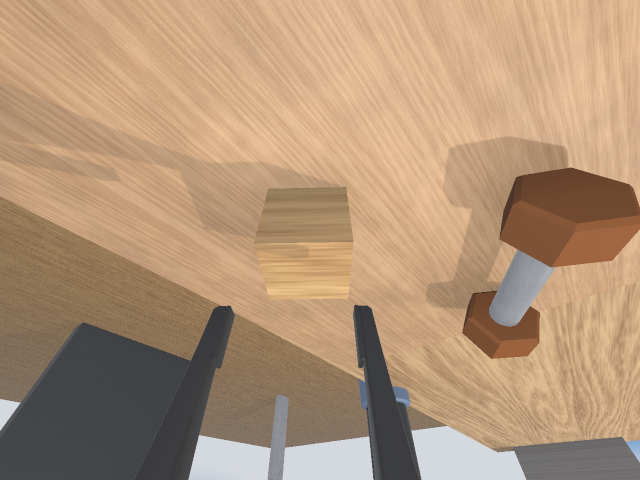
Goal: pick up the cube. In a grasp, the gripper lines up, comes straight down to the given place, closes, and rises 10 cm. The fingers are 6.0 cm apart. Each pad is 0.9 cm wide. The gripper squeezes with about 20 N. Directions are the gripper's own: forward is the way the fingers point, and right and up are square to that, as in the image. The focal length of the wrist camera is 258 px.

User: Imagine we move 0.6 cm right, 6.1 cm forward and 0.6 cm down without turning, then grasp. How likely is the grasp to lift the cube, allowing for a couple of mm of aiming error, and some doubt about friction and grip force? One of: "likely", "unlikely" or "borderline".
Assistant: likely

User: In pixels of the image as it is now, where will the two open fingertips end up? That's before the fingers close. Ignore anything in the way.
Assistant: (265, 235) and (353, 235)

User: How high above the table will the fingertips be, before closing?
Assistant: 2.1 cm
